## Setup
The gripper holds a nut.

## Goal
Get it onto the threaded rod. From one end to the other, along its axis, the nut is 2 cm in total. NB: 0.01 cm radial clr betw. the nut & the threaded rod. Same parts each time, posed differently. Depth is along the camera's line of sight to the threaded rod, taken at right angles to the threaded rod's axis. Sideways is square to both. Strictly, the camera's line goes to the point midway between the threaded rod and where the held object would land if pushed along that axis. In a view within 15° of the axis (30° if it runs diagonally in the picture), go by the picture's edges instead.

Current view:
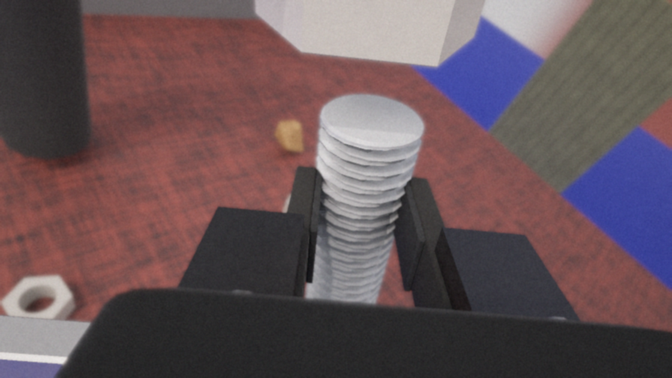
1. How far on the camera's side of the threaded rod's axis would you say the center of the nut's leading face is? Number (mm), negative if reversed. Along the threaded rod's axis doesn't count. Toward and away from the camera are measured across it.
-4.5

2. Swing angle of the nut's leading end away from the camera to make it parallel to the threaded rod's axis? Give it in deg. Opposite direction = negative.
0
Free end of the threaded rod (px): (372, 116)
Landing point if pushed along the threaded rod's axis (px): (354, 104)
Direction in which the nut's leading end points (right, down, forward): [-0.09, 0.77, 0.64]

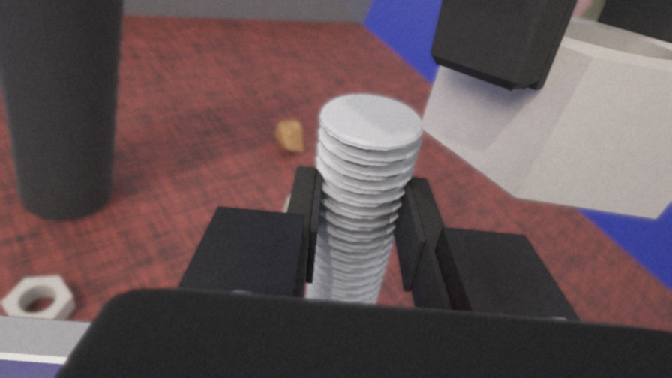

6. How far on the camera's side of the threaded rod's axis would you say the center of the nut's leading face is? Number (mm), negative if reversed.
3.1

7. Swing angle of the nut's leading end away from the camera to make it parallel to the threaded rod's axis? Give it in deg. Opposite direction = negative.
5
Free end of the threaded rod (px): (372, 116)
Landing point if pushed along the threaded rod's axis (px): (523, 164)
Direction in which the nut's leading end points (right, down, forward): [-0.16, 0.80, 0.58]

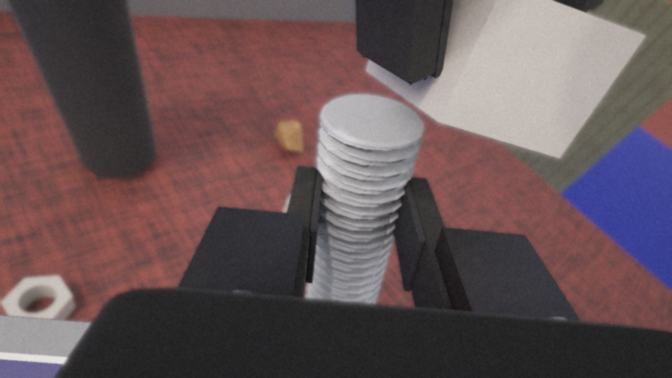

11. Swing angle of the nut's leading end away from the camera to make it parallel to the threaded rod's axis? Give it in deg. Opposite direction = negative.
10
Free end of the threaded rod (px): (372, 116)
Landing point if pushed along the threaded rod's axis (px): (456, 130)
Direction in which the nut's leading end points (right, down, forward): [-0.29, 0.80, 0.52]

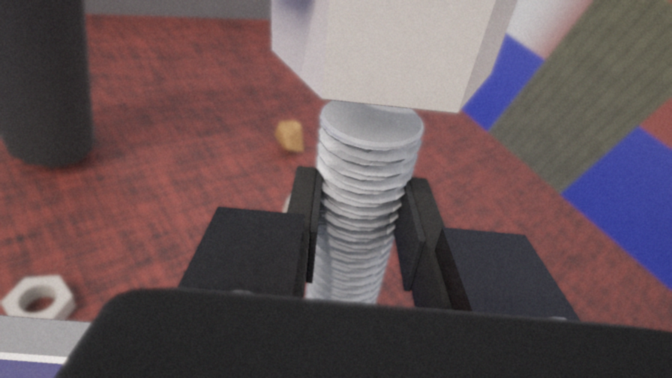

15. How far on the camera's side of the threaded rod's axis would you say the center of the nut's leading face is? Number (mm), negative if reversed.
0.0

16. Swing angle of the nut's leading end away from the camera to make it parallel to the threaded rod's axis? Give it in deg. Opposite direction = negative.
0
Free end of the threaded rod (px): (372, 116)
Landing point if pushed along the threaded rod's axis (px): (372, 116)
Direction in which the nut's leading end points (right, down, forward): [-0.10, 0.76, 0.64]

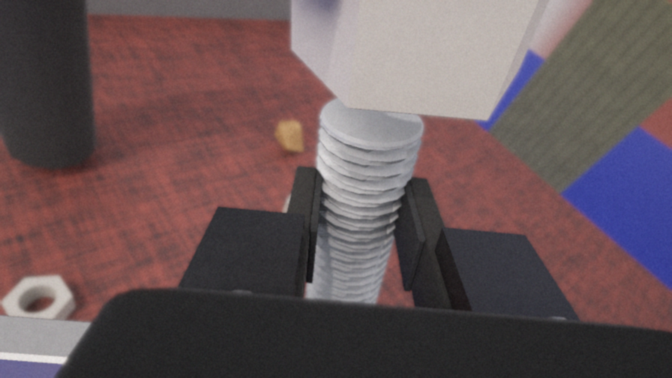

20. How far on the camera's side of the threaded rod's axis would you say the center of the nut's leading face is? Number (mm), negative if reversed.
1.6

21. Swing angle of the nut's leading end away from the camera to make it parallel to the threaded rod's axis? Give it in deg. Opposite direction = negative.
-4
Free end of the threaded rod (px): (372, 116)
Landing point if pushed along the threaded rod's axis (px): (392, 123)
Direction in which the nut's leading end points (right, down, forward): [-0.08, 0.71, 0.70]

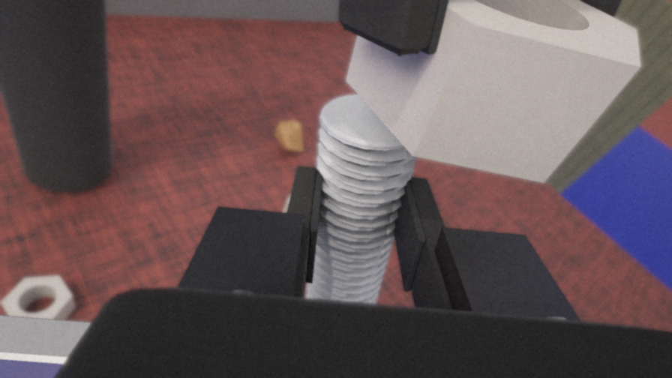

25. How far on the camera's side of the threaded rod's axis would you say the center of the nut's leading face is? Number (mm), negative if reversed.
3.8

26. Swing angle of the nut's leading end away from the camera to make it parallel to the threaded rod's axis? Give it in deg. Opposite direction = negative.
-3
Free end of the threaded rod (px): (372, 116)
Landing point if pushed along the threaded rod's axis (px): (445, 140)
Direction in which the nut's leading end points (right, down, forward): [-0.21, 0.69, 0.69]

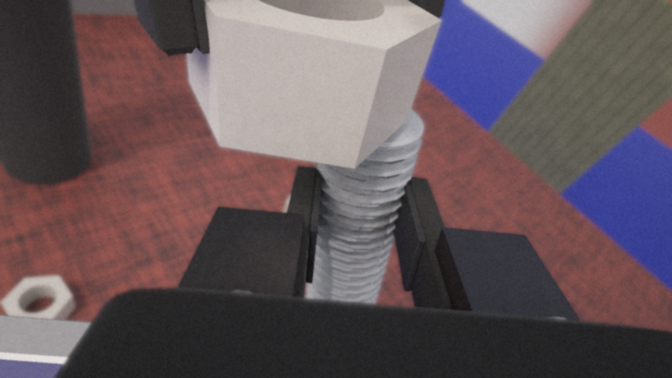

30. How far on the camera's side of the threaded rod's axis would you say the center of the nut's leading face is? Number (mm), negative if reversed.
5.5

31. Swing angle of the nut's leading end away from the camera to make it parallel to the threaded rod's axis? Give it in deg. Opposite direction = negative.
-2
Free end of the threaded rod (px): (372, 116)
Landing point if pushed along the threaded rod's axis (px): (299, 120)
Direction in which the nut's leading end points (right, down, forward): [-0.18, 0.73, 0.66]

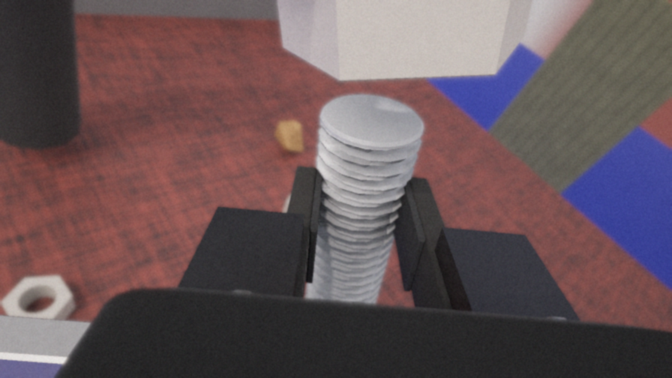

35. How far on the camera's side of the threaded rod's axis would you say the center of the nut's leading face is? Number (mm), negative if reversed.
2.9

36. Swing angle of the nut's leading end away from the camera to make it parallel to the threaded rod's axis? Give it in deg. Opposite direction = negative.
2
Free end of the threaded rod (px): (372, 116)
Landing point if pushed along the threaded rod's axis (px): (385, 124)
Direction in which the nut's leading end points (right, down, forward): [0.05, 0.80, 0.59]
